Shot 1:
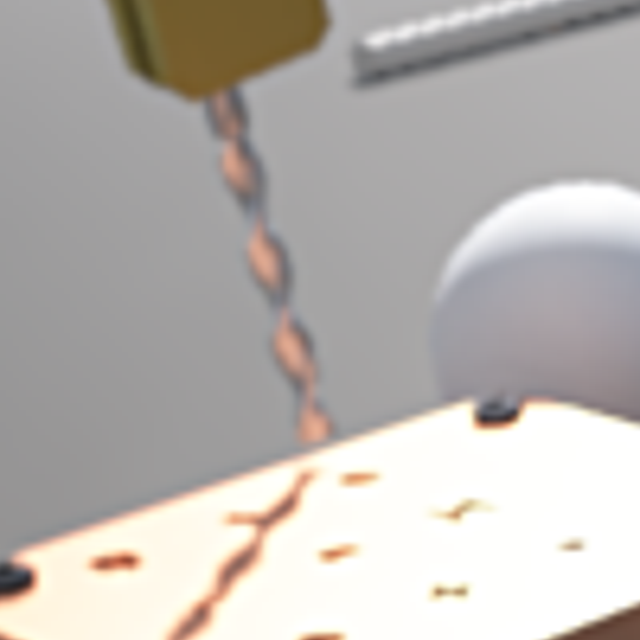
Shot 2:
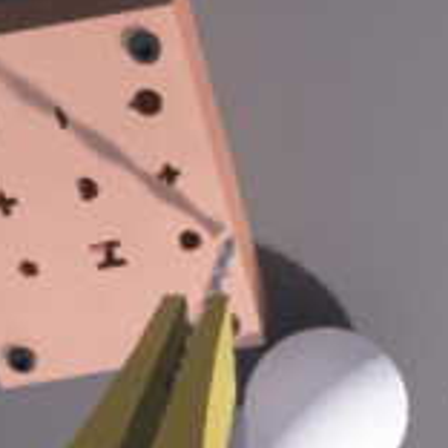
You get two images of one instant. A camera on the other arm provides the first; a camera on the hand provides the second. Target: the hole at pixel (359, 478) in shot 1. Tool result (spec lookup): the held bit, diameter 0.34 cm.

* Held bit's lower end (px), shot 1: (317, 436)
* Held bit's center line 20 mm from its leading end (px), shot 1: (259, 228)
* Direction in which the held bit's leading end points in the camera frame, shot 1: [0.23, 0.90, 0.38]
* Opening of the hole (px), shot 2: (188, 241)
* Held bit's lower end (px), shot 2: (230, 245)
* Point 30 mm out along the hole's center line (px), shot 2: (174, 348)
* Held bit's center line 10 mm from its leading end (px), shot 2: (223, 267)
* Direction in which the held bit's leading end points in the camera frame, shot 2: [0.00, -0.39, 0.92]
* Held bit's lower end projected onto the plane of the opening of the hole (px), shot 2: (231, 239)
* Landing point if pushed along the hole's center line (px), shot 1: (319, 459)
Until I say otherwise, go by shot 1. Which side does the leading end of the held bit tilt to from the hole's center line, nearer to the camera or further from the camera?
Further
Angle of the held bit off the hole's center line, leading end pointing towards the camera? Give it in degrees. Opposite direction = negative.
-9
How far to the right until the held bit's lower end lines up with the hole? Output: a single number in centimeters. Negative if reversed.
+0.32
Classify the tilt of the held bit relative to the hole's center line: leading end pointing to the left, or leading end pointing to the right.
Right
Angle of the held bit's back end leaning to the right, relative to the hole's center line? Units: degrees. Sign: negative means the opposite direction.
-9
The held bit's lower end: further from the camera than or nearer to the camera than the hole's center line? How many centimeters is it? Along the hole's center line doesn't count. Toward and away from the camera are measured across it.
0.61 cm further
